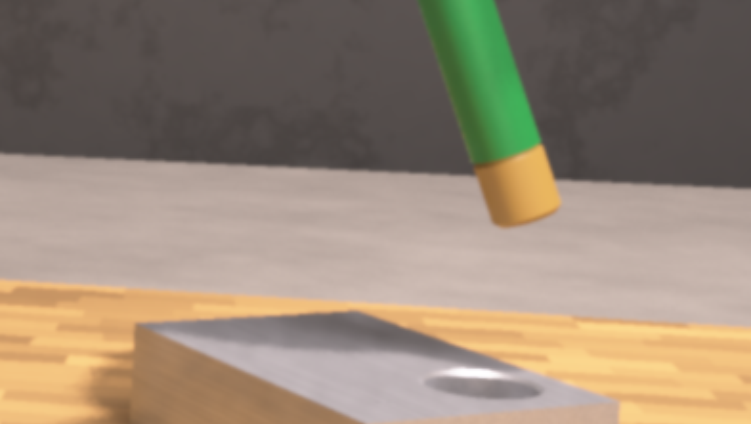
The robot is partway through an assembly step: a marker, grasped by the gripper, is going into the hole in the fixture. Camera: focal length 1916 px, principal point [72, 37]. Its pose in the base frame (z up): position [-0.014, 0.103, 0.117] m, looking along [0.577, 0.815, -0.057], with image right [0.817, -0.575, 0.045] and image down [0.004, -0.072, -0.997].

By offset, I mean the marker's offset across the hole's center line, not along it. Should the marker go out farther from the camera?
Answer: No
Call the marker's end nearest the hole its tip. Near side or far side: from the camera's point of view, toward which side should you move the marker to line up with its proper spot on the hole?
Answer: Near side
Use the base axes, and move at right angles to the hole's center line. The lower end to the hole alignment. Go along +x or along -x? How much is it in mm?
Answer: 13 mm -x
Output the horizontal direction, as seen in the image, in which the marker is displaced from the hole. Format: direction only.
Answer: right
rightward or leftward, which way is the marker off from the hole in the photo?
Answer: rightward
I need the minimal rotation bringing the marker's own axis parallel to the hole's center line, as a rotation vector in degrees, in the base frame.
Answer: [13, 17, 0]
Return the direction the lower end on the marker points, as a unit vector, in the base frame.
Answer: [0.29, -0.23, -0.93]
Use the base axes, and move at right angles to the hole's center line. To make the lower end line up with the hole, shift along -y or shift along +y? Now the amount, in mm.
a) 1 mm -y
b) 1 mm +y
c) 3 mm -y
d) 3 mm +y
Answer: c
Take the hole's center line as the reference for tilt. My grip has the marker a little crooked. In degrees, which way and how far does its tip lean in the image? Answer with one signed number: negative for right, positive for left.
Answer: -21.2°
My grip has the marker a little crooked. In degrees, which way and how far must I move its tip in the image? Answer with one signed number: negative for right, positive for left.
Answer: 21.2°
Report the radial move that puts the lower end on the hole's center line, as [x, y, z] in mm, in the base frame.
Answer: [-13.0, -2.7, 0.0]
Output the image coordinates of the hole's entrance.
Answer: [481, 384]
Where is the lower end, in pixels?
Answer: [528, 217]
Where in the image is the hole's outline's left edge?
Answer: [423, 378]
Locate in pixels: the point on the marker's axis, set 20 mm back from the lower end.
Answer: [494, 117]
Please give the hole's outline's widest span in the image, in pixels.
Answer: 117
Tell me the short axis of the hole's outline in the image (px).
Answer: 25
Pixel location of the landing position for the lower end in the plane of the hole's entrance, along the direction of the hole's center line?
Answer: [518, 374]
